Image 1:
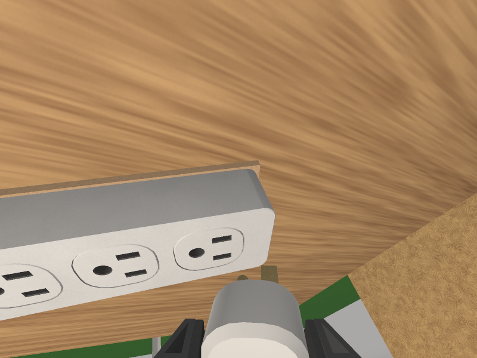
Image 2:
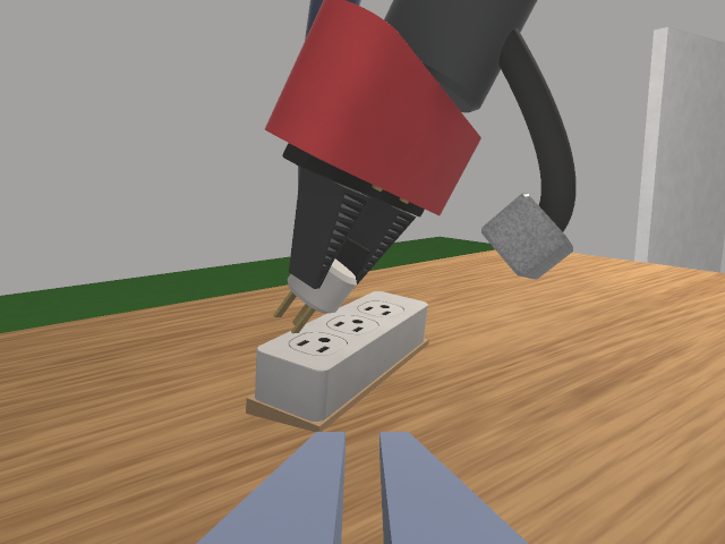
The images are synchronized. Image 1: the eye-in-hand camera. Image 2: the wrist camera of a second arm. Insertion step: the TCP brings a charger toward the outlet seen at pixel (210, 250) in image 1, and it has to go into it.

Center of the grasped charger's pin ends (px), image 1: (256,279)
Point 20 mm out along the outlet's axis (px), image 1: (218,295)
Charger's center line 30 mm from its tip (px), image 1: (254,344)
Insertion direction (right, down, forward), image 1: [-0.24, -0.62, 0.75]
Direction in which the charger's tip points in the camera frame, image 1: [0.10, -0.24, 0.97]
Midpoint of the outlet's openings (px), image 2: (318,343)
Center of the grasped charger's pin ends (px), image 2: (290,324)
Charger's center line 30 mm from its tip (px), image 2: (325,277)
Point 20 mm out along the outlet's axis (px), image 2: (320,307)
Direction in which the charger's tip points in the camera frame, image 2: [-0.59, 0.79, 0.13]
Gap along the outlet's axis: 13.8 mm
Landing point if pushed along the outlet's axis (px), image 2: (289,350)
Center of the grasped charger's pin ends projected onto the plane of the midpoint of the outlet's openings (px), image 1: (247,251)

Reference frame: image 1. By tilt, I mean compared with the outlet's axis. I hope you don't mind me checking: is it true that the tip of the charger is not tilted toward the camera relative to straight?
Yes

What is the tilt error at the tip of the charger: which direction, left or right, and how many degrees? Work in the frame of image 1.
Right, 15°

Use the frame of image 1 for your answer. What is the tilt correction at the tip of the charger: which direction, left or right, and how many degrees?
Left, 15°

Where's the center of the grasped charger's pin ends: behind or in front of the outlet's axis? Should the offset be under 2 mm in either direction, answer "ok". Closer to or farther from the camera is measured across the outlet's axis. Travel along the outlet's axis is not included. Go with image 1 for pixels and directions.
Behind

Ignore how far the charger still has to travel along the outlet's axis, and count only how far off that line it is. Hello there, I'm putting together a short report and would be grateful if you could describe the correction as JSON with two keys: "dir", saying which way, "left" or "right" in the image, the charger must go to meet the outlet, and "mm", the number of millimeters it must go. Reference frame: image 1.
{"dir": "left", "mm": 16.1}

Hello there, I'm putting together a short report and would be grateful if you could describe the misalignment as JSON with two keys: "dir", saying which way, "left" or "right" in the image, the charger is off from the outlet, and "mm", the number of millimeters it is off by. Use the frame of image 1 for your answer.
{"dir": "right", "mm": 16.1}
